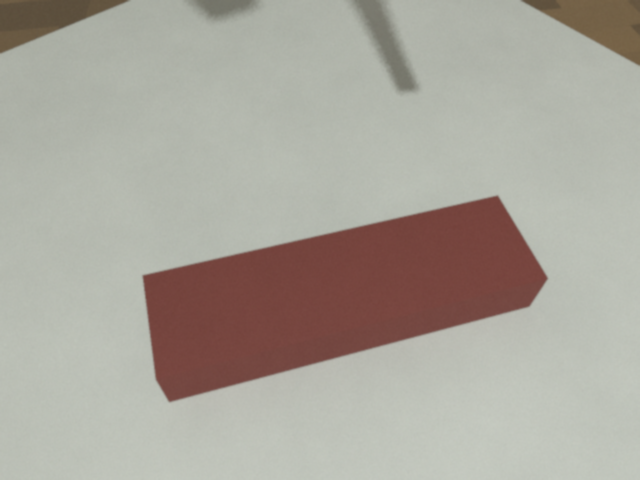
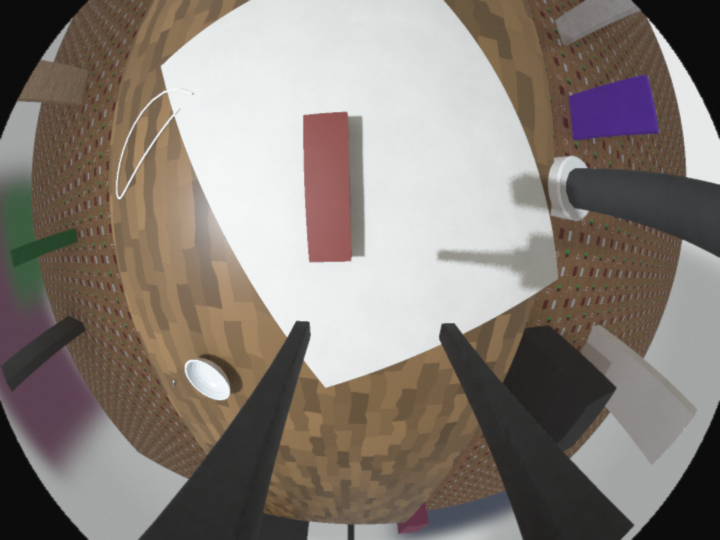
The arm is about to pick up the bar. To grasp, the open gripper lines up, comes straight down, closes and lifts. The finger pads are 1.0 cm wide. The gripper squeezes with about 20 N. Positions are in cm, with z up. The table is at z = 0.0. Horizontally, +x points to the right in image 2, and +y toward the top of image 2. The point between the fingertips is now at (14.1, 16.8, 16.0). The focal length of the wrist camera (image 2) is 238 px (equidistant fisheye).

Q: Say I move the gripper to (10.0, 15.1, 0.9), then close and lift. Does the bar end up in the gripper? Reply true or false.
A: false
